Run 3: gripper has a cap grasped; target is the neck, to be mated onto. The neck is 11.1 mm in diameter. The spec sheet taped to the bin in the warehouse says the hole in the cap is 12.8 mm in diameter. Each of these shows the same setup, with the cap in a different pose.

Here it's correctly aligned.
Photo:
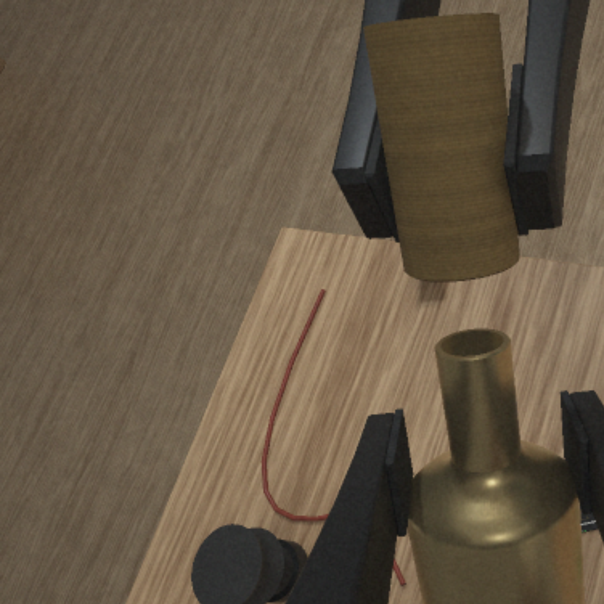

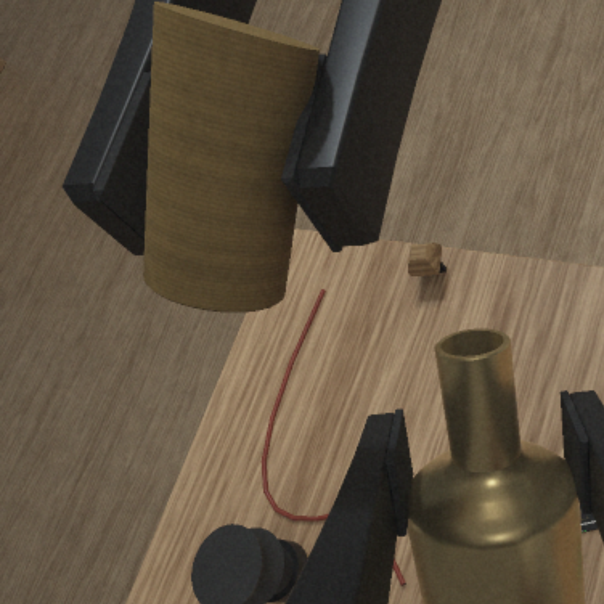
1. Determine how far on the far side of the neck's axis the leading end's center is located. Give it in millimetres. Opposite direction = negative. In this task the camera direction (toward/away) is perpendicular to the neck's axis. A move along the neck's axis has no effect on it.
-1
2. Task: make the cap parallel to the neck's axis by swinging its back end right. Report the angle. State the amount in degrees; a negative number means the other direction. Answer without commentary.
-20
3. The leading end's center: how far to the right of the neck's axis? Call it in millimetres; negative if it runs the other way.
-31

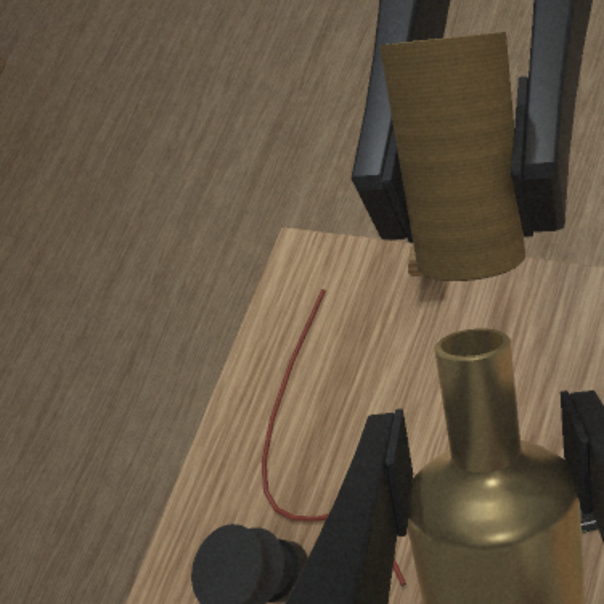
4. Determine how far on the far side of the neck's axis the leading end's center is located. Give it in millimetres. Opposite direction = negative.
6
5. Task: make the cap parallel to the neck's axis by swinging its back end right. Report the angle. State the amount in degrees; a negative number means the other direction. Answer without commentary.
0
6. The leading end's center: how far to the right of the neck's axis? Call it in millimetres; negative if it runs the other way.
1

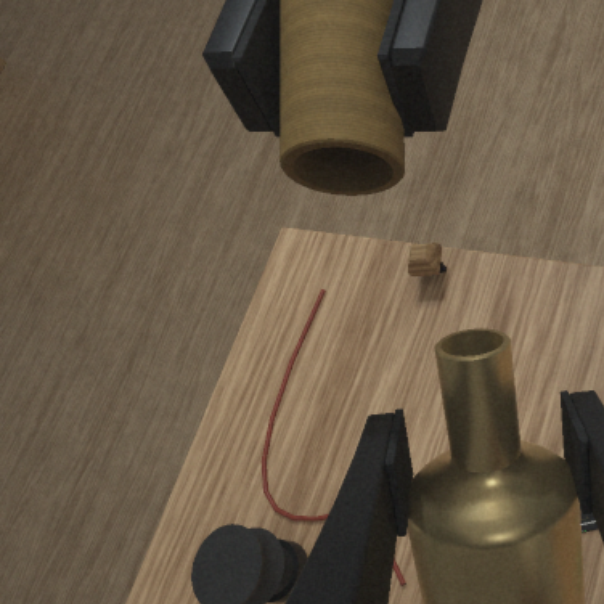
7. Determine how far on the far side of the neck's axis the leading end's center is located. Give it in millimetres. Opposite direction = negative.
5
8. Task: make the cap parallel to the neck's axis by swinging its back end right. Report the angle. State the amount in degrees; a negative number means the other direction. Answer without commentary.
-7
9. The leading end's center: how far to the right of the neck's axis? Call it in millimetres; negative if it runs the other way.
-14

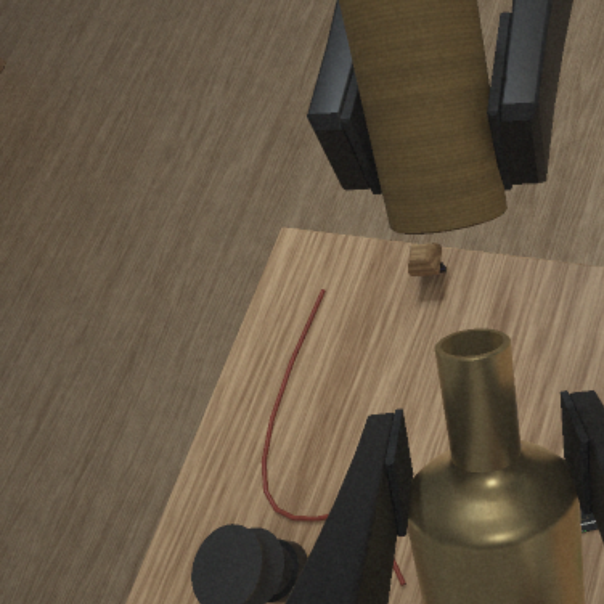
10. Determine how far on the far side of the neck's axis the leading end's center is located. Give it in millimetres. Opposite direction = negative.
1
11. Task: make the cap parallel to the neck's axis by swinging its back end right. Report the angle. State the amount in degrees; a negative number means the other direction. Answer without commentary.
3
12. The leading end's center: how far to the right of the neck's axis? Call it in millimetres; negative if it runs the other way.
-1

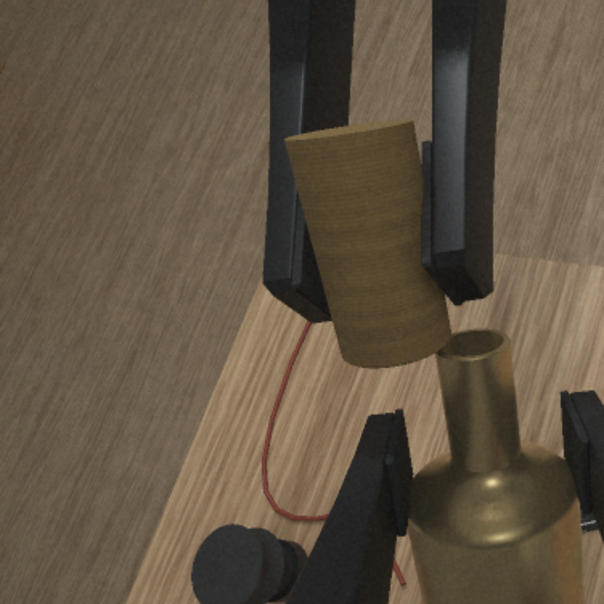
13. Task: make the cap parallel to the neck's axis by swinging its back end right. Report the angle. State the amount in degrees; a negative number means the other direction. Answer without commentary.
2
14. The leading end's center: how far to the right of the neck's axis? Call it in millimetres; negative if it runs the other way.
-11

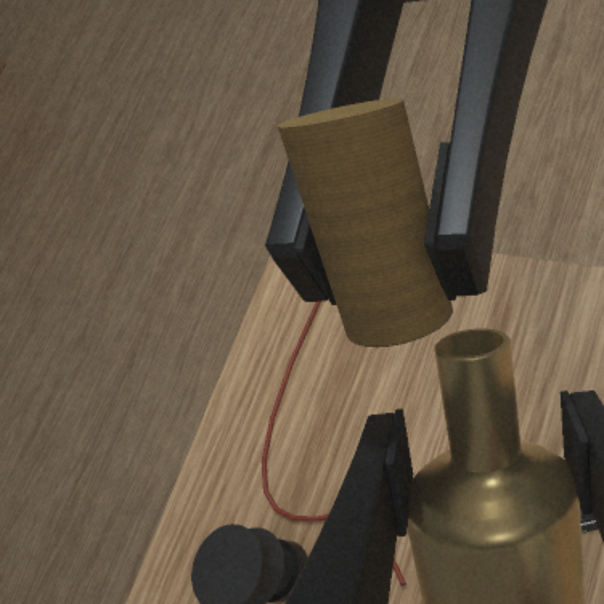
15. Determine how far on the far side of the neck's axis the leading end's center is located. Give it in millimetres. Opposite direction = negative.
4
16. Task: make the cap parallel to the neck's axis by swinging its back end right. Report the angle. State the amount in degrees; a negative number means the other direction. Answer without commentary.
5
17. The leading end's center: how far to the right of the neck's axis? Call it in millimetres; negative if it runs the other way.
-10

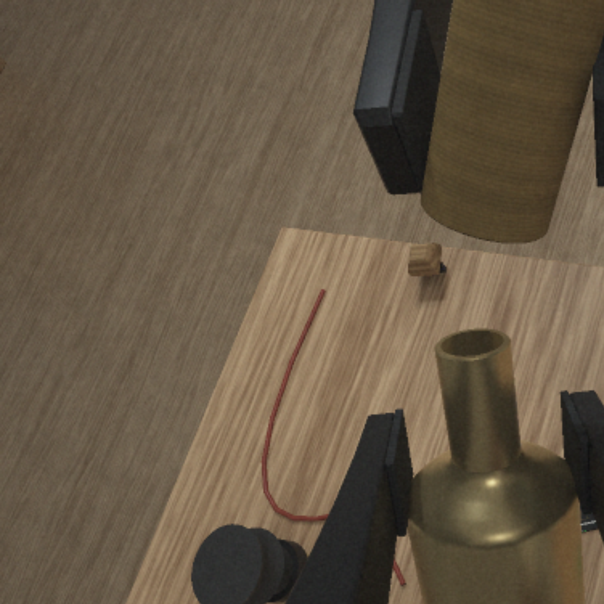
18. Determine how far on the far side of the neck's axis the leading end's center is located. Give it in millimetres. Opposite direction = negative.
-7
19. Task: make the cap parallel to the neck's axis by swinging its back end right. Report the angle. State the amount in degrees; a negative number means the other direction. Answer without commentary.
-18
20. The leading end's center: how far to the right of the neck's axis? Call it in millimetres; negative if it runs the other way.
4
